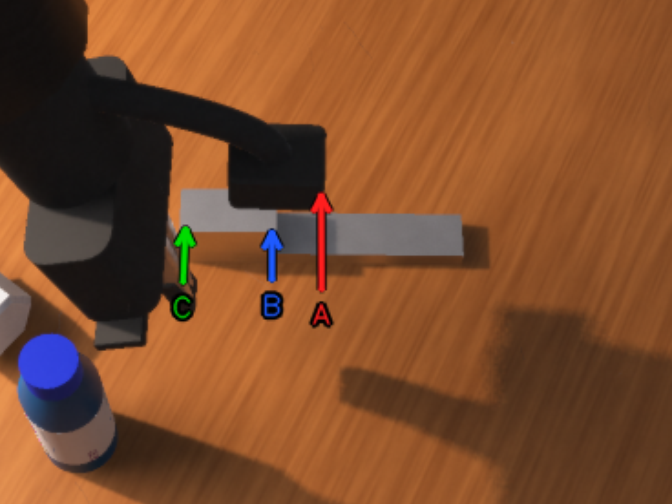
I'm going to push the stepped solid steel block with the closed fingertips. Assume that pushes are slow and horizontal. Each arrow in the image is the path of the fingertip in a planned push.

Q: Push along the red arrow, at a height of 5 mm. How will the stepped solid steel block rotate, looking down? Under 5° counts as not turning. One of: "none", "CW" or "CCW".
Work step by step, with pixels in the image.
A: The push goes from (321, 289) to (321, 195).
In the image, it goes mostly up.
The center of mass is at (282, 231). Projected to the push's height, it's at (282, 238).
The push's line passes right of the center of mass.
Pushing up, right of the center of mass, turns it counterclockwise.
Answer: CCW
